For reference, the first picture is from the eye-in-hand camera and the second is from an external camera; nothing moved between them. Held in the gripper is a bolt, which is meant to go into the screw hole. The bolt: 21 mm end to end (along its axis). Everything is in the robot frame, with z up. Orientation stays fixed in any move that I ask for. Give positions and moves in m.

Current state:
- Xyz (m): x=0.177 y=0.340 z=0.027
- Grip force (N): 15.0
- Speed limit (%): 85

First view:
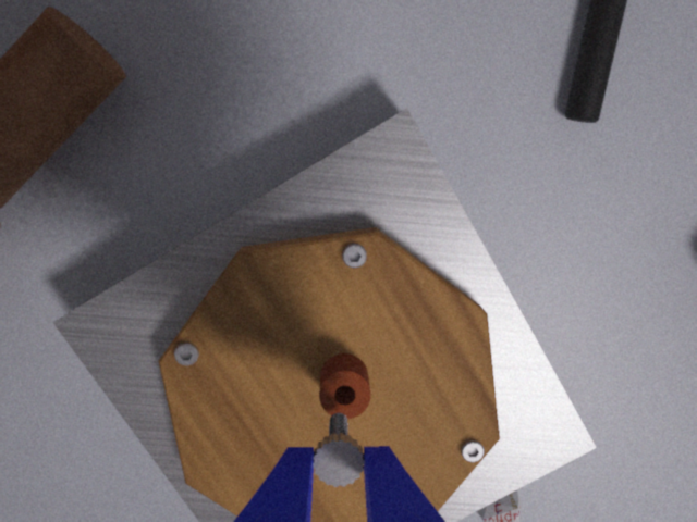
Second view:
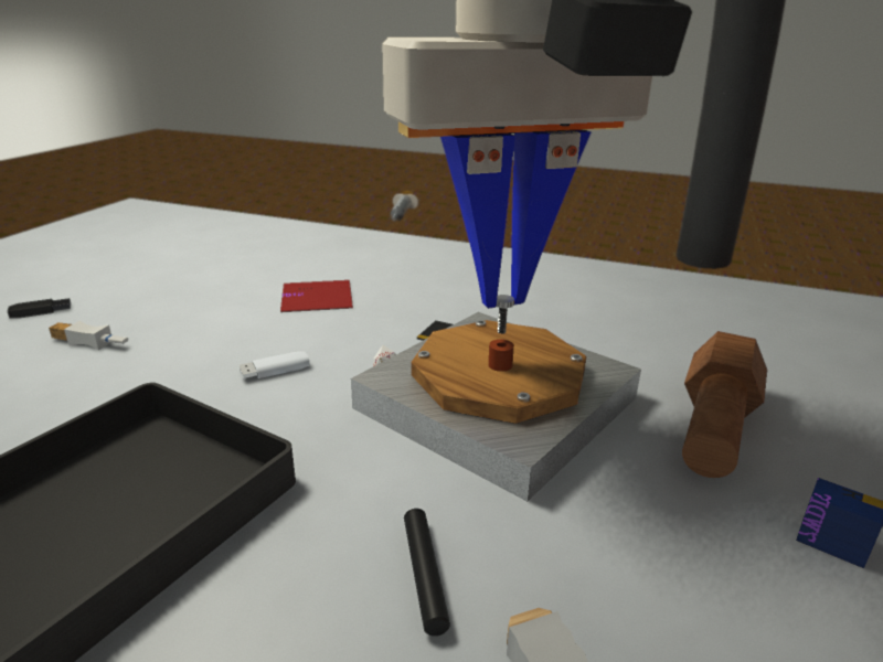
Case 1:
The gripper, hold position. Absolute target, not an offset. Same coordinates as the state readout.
x=0.177 y=0.340 z=0.027

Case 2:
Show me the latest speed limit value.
85%
